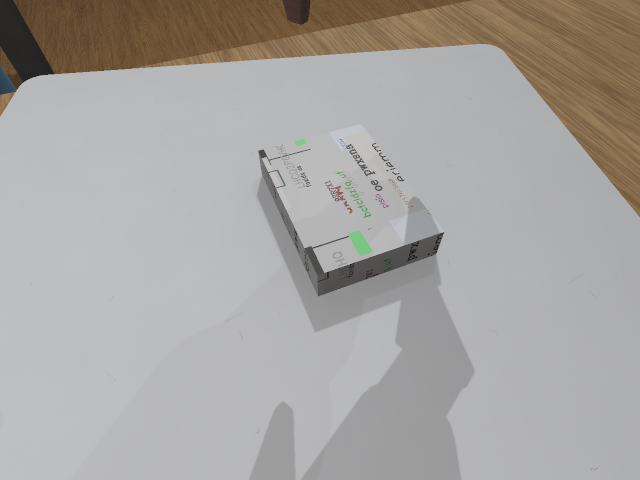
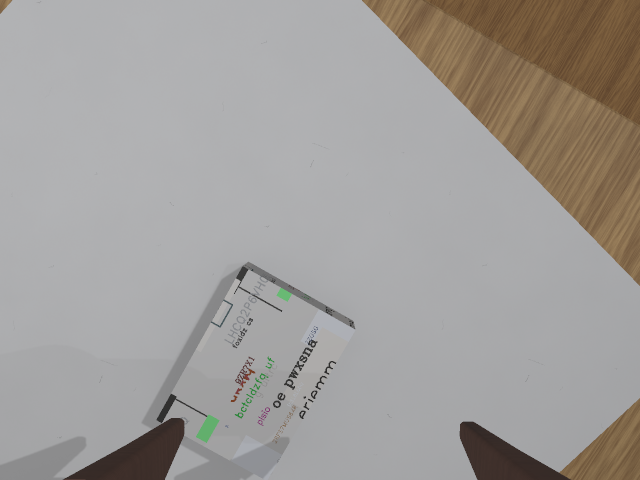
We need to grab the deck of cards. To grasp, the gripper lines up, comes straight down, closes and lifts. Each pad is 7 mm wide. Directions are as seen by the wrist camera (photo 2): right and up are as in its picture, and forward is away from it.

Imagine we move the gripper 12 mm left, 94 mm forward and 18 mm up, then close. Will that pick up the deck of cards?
No.

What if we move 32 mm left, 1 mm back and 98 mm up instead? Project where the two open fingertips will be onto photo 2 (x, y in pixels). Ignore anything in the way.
(88, 136) and (365, 138)

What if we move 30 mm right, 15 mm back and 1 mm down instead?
(268, 450) and (574, 454)

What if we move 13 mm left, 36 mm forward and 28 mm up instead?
(178, 325) and (401, 327)

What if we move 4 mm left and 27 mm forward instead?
(194, 399) and (429, 402)

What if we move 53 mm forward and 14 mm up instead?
(218, 350) and (424, 352)

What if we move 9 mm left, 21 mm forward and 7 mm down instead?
(178, 423) and (419, 426)
